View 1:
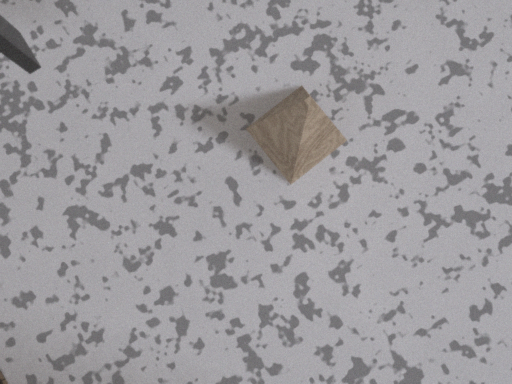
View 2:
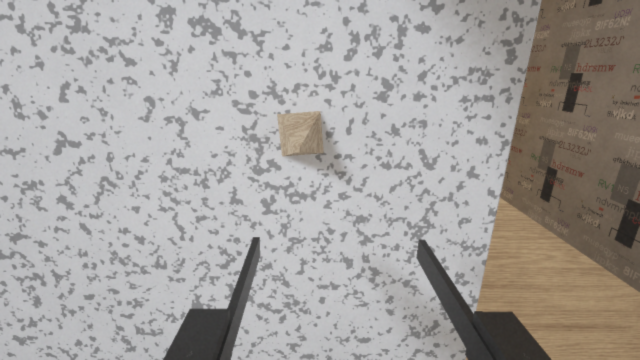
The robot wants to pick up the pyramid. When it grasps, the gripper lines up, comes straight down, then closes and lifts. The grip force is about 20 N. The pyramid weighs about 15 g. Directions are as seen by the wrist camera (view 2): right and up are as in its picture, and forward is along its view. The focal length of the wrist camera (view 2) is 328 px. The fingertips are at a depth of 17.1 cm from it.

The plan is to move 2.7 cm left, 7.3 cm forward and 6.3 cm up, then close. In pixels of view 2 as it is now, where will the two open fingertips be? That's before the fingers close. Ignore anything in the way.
(241, 140) and (351, 142)

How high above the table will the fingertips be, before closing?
2.4 cm

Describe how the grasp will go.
It's held firmly, and lifts cleanly.
